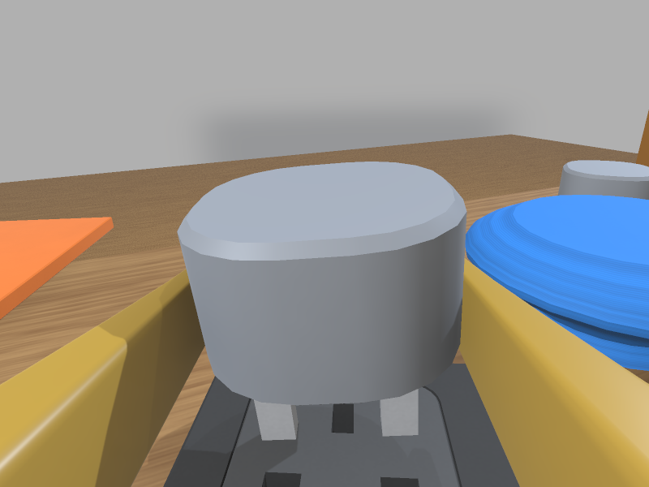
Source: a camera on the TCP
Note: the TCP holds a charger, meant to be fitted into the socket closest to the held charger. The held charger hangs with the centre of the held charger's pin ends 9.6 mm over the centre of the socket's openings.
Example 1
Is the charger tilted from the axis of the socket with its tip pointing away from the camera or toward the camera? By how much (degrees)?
2.3° away
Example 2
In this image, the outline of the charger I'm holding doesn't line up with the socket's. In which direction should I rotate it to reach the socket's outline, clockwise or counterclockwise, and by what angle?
Clockwise, 1.9°.
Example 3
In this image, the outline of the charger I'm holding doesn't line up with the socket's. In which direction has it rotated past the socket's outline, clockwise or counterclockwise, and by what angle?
Counterclockwise, 1.9°.
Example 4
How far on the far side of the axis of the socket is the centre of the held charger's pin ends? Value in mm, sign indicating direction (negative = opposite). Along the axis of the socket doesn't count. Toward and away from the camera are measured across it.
+4.1
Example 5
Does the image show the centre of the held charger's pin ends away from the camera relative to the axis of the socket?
Yes
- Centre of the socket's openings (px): [341, 444]
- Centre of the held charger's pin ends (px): [339, 393]
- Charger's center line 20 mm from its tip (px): [331, 311]
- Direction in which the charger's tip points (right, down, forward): [0.09, 0.91, 0.41]
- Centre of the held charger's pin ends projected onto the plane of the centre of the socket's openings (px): [340, 429]
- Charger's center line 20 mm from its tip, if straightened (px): [338, 308]
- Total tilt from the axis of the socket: 4.2°
